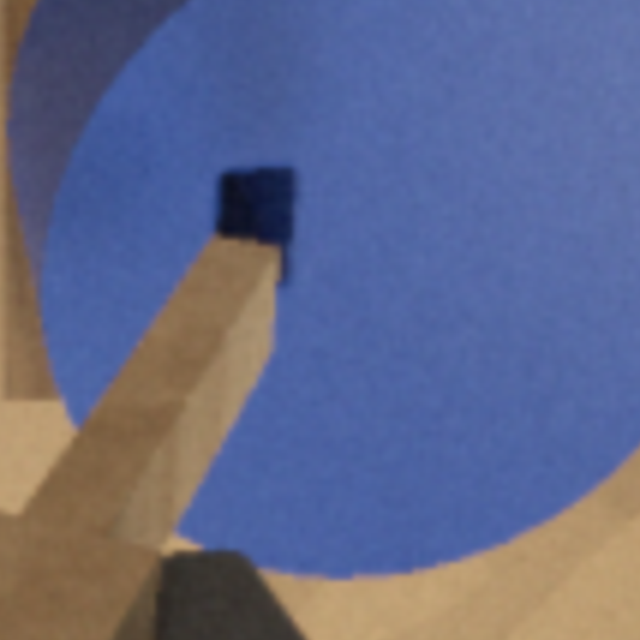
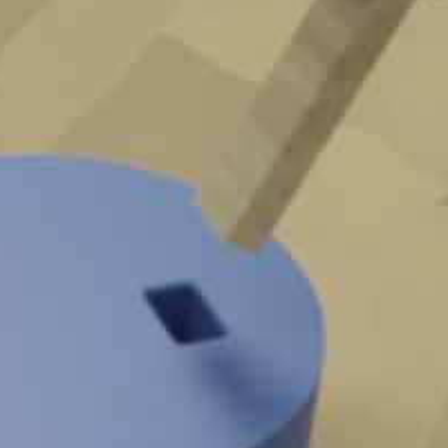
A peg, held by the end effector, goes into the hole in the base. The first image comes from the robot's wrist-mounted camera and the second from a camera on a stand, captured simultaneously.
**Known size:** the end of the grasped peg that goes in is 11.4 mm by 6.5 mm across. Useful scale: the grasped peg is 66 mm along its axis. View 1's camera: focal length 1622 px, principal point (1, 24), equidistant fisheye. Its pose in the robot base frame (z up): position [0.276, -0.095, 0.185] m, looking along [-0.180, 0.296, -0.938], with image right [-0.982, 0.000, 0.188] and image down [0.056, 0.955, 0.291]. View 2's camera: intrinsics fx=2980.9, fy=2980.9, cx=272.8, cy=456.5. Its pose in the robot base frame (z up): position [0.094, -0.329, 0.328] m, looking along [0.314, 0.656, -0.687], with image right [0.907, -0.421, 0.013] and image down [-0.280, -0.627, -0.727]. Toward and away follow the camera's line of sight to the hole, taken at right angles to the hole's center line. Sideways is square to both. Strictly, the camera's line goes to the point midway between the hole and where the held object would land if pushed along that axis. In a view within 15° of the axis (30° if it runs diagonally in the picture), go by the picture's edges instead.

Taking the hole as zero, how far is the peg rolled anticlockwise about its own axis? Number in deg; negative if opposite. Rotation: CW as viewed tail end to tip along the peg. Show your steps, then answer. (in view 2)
Across its tip, its midline runs from (207, 222) to (242, 233)
Matched to the hole, that would run from (207, 222) to (242, 233)
So it's rolled about 0°
So: 0

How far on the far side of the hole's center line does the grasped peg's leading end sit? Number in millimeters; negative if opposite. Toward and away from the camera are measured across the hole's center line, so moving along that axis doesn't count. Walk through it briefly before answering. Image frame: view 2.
View 2: tip at (225, 228), hole at (185, 312)
View 1: tip at (240, 296), hole at (255, 230)
Let g be the gap along the axis, d the offset away from view 2's camera, and s the offset to the right in view 2
s ≈ 4.1 mm
In view 2 it looks 12.6 mm out along the axis: 0.79 g + 0.61 d = 12.6
In view 1 it looks -4.0 mm across the axis (right is positive): -0.84 d - 0.55 s = -4.0
Solving: g = 14.3 mm, d = 2.1 mm
So: 2.1

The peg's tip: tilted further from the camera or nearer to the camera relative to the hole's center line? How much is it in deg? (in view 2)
Nearer, 17°

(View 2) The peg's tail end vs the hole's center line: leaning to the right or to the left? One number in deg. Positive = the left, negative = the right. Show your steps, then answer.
Tip at (225, 228)
30 mm back along its center line: (332, 51)
If it were straight, that would be at (249, 50)
The difference has a component of 84.2 px to the right
At about 7.3 px/mm, that's 84.2 / 7.3 = 11.5 mm
Its tail end leans asin(11.5 / 30) = 23° that way, so its tip points to the left
So: -23
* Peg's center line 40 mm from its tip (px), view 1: (80, 557)
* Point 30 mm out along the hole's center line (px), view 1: (333, 379)
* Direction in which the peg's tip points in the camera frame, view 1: [0.40, -0.32, 0.86]
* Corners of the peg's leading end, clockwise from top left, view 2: (191, 201), (225, 212), (259, 254), (225, 244)
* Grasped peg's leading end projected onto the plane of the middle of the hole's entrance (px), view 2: (214, 307)
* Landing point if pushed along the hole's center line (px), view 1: (210, 231)

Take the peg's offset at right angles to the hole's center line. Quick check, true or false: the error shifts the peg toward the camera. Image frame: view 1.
True

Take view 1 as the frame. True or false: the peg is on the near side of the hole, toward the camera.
True
